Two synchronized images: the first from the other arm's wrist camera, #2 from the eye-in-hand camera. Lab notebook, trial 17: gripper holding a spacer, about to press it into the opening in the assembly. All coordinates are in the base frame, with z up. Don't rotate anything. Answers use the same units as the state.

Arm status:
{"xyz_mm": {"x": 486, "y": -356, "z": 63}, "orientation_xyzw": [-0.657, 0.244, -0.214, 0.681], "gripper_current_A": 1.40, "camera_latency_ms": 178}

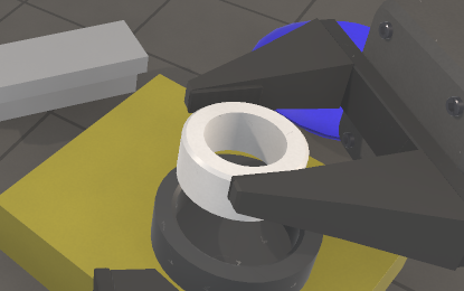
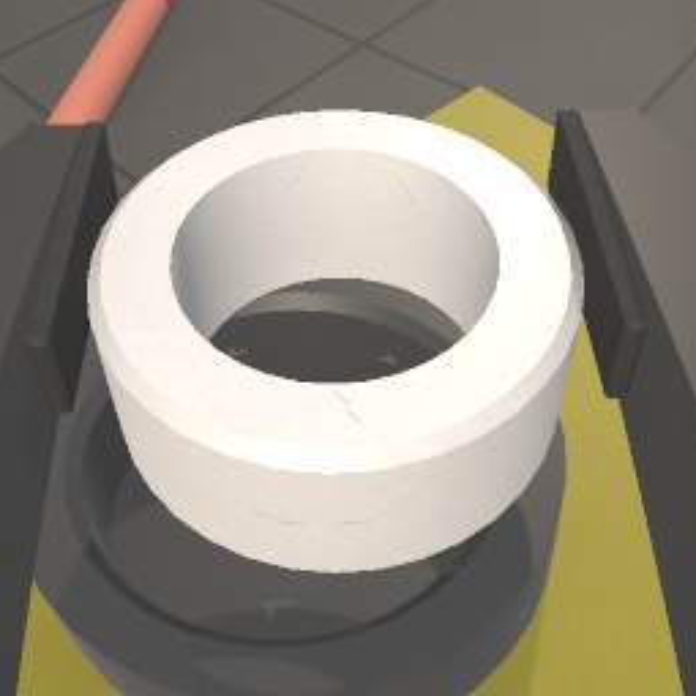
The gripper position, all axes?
{"x": 486, "y": -356, "z": 63}

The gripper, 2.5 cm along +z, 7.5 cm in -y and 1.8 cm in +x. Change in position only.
{"x": 18, "y": -75, "z": 25}

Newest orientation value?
[-0.657, 0.244, -0.214, 0.681]

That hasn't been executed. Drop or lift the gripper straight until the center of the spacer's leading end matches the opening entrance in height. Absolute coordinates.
{"x": 486, "y": -356, "z": 53}
